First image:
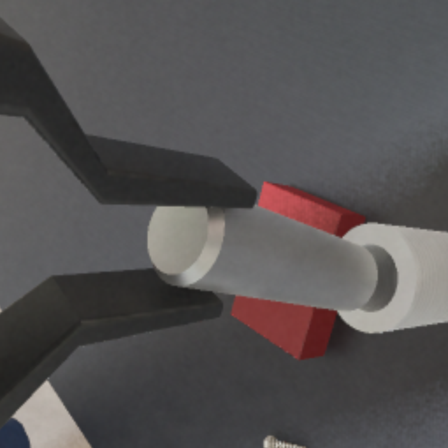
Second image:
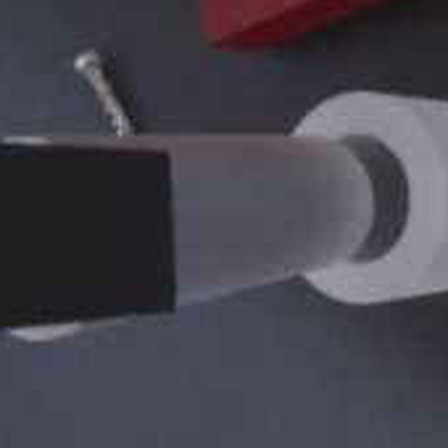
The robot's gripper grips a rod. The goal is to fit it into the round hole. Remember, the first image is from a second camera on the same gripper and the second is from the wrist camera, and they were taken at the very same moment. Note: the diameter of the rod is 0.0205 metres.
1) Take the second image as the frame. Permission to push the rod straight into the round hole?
No. Swing the rod's back end 3° up in the image and 11° away from the camera, pivoting on its leading end. Then guide it straight in.
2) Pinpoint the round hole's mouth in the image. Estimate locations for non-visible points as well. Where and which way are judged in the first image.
[369, 278]
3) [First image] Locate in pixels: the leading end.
[350, 278]
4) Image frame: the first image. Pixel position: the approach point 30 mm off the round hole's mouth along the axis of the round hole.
[304, 279]
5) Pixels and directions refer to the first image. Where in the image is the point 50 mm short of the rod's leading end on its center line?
[237, 248]
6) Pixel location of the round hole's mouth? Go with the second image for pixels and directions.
[355, 199]
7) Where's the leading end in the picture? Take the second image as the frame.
[319, 201]
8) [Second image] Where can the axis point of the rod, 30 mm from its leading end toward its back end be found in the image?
[216, 215]
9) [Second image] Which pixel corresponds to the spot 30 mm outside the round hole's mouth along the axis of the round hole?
[231, 203]
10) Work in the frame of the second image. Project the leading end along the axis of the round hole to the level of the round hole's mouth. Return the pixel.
[357, 200]
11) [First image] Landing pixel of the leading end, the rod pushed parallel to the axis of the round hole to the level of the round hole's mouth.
[370, 277]
